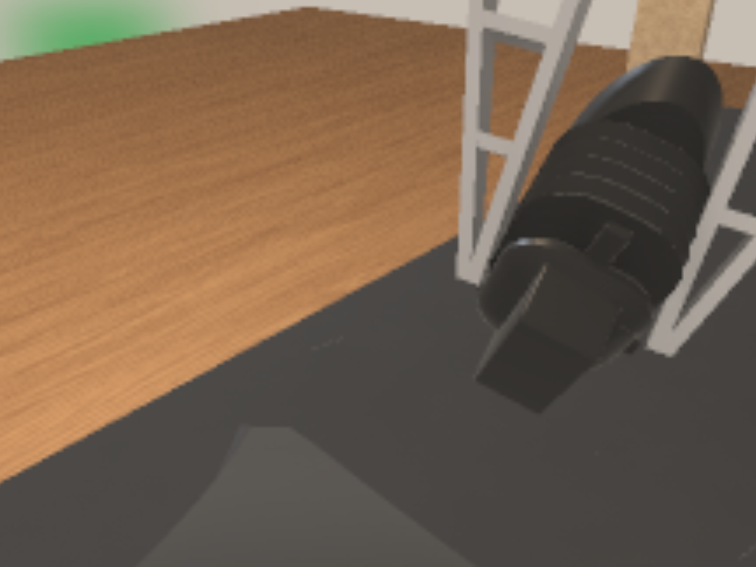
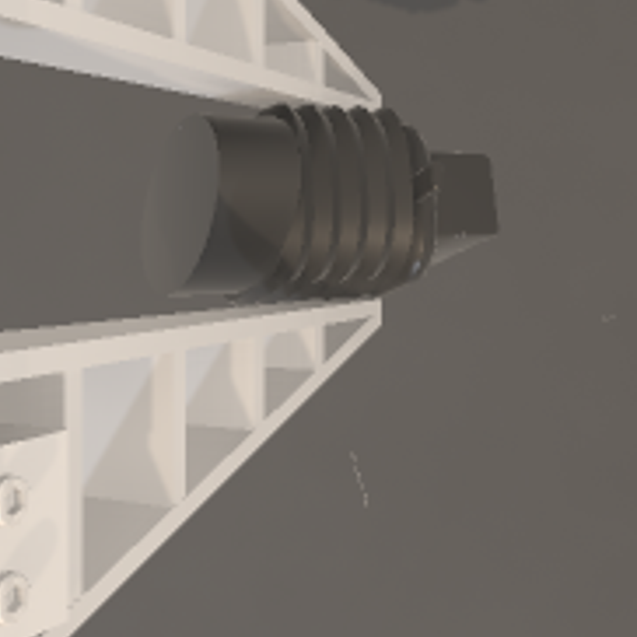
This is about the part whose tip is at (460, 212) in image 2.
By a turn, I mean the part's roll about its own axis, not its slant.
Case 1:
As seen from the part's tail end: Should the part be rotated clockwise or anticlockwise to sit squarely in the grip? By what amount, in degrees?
clockwise, 13°

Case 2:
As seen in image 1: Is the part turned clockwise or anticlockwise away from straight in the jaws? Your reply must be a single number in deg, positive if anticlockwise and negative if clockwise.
-13

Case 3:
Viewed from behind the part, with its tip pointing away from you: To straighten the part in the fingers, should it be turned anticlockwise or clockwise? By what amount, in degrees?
clockwise, 13°

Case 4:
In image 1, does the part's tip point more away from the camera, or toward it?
toward

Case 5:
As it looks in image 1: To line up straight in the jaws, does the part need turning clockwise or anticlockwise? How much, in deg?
anticlockwise, 13°
